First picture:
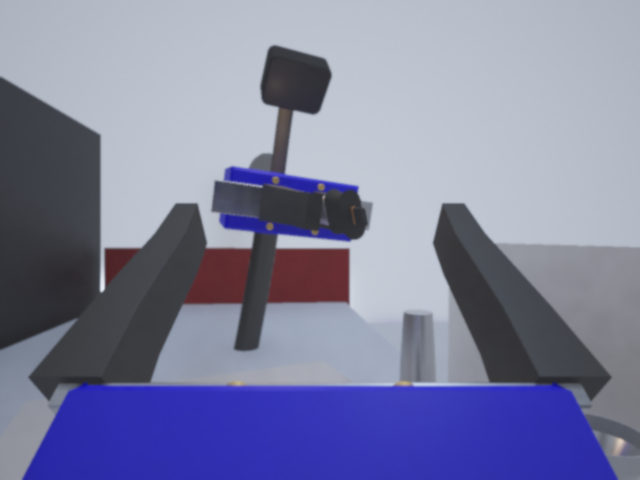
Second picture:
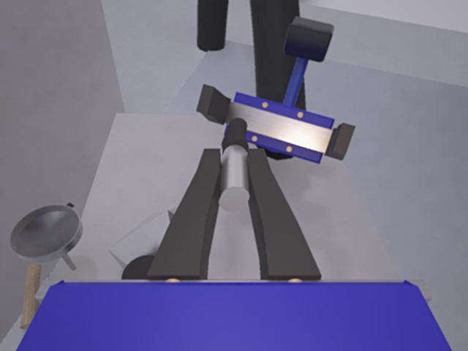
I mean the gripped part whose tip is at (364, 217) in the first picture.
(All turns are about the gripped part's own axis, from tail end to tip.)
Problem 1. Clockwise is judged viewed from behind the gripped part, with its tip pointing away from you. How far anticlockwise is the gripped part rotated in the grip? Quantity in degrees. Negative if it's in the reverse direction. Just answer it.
-20
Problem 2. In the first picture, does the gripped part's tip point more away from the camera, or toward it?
toward
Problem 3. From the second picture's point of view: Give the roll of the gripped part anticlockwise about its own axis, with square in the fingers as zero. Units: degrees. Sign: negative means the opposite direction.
-20
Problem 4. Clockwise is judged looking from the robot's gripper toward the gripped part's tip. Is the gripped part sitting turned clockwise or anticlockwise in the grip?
clockwise
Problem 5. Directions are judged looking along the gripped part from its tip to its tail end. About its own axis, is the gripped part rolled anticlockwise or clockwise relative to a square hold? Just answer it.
anticlockwise
